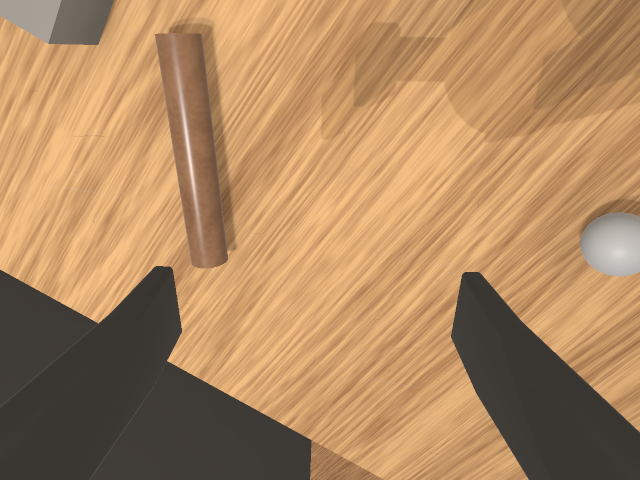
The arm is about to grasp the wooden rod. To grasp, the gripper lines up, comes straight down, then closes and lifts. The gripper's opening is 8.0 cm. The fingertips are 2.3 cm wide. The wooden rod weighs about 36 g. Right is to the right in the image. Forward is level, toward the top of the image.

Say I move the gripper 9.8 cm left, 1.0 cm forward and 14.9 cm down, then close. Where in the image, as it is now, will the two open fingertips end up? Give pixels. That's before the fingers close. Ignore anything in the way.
(94, 151) and (225, 153)

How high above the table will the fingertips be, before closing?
0.7 cm

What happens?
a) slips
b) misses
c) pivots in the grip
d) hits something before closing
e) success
e

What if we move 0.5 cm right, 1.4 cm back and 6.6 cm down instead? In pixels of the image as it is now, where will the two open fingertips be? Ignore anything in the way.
(240, 247) and (419, 250)

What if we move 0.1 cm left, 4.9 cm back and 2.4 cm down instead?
(212, 373) and (418, 377)

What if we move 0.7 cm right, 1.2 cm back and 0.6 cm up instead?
(202, 348) and (482, 353)
